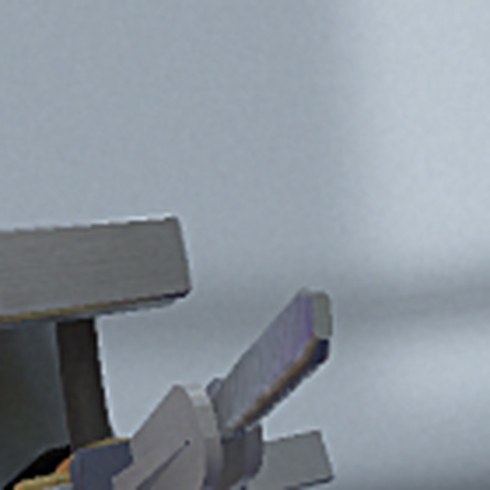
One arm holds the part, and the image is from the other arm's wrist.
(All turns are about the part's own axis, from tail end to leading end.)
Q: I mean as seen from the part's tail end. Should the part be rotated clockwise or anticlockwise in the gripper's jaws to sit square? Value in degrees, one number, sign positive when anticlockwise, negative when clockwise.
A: -15
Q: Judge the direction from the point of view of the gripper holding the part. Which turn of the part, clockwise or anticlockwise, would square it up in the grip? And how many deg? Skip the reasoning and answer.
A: clockwise, 15°
